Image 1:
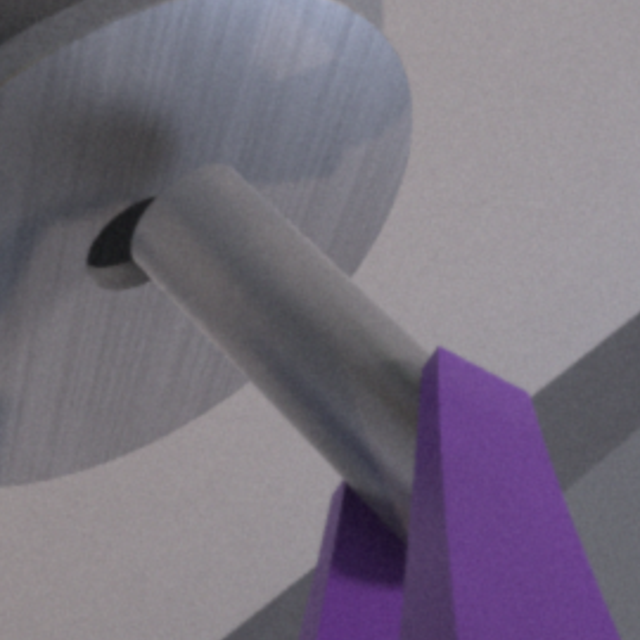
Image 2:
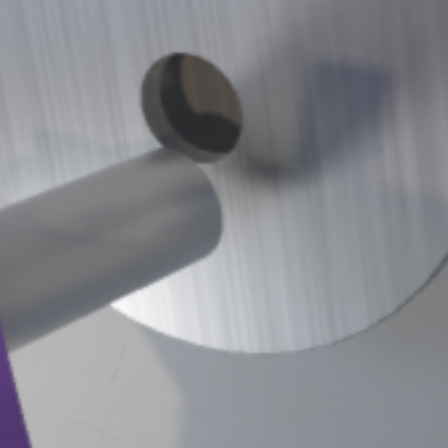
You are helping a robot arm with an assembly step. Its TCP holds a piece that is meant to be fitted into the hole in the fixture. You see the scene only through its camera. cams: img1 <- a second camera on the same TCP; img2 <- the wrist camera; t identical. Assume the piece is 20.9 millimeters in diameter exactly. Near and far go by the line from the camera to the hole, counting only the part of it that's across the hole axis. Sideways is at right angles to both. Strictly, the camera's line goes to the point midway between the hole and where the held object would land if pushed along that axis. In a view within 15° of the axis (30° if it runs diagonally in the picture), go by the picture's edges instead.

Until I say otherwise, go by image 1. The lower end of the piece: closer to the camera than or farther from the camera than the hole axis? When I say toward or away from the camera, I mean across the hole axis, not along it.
closer

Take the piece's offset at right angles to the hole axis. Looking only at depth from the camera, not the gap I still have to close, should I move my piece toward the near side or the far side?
Toward the far side.

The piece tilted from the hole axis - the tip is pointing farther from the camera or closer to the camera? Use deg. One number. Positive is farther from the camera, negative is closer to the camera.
-6

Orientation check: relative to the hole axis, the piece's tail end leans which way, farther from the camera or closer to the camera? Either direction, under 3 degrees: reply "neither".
farther

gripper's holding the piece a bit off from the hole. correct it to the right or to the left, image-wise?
to the left

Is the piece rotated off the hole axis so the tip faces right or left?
left

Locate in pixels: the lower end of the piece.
(186, 216)

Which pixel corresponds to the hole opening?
(144, 243)

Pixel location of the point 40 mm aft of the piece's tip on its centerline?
(361, 389)

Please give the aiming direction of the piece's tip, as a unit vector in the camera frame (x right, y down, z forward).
[-0.70, -0.61, 0.36]

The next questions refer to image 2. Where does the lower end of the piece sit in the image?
(175, 204)

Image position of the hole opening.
(189, 108)

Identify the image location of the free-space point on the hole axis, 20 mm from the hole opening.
(122, 143)

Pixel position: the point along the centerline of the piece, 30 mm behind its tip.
(47, 260)

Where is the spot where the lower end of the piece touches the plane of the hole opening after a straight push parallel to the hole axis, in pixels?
(206, 185)

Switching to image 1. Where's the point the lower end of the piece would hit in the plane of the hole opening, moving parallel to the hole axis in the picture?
(154, 178)

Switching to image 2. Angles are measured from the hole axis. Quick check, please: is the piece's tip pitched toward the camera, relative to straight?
Yes

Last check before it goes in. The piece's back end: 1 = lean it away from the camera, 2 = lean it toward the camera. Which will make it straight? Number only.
2
